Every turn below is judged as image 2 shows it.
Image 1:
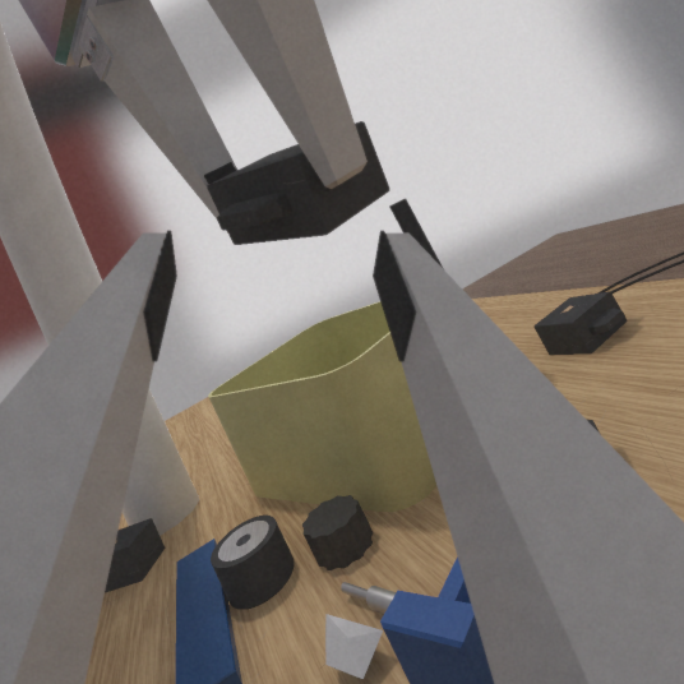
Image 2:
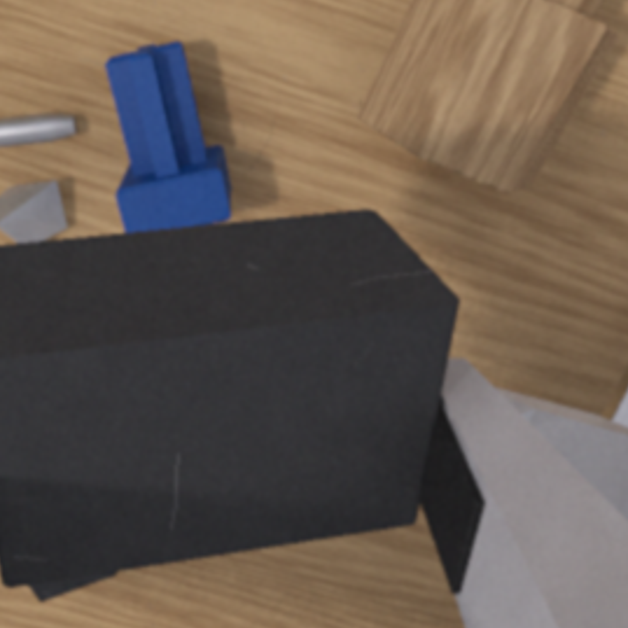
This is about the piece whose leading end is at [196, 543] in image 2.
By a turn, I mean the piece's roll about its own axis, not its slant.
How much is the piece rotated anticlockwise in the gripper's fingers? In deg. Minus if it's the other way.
11
